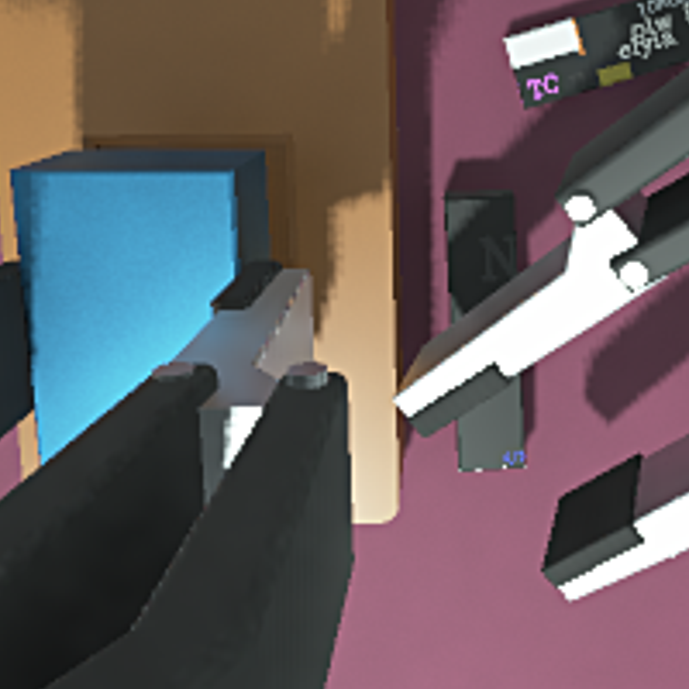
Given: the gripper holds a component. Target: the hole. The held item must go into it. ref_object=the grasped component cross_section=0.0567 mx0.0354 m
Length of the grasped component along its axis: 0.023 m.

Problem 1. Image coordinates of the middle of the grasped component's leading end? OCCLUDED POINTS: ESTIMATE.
(178, 301)
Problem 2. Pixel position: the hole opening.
(196, 287)
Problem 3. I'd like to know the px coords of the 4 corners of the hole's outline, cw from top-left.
(91, 145), (283, 143), (295, 422), (112, 427)
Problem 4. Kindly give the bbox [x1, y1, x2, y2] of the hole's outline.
[91, 143, 295, 427]
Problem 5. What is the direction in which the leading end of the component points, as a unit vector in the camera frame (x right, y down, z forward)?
[0.00, -0.20, 0.98]
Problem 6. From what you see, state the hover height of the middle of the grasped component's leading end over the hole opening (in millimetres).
20.1 mm
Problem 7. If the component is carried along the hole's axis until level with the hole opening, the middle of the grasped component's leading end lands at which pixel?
(204, 276)
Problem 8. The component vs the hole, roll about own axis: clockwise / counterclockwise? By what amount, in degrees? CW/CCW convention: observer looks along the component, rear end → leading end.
Clockwise, 0.3 degrees
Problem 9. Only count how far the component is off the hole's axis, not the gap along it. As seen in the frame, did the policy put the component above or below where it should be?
Above
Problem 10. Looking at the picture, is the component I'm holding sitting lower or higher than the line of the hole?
higher
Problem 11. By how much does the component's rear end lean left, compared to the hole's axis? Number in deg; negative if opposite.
3.2
